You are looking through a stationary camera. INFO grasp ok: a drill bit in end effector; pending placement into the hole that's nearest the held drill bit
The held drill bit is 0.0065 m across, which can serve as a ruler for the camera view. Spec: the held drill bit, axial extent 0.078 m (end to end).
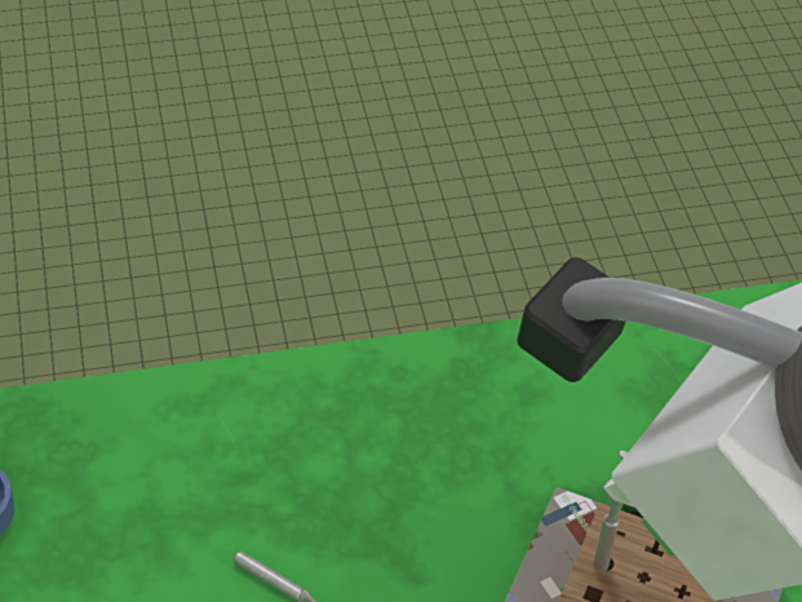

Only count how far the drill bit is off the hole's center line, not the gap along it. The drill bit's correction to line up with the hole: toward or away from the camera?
Away
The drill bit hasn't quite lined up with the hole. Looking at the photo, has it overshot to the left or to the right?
It has overshot to the left.
